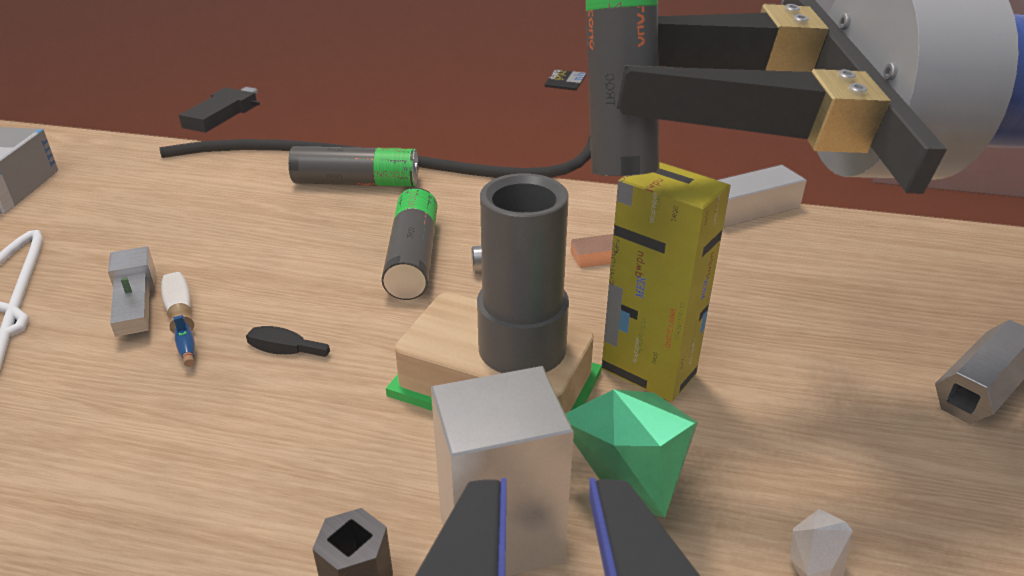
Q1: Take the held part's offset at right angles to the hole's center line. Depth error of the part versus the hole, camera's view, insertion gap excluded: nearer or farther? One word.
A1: nearer
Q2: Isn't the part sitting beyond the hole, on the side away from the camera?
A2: No
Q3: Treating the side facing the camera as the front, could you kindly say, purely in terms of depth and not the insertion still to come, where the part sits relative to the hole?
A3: In front of it
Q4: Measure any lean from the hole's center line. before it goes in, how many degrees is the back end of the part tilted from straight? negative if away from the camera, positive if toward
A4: -19°
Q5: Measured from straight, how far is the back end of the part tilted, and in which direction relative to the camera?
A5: 19°, away from the camera
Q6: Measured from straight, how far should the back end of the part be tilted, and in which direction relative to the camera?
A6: 19°, toward the camera
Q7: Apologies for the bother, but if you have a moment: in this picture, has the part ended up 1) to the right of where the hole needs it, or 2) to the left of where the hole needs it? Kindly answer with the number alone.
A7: 1
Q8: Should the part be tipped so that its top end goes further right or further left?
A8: right
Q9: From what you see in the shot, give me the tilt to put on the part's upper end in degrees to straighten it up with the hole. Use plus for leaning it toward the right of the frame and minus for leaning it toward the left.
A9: 5°
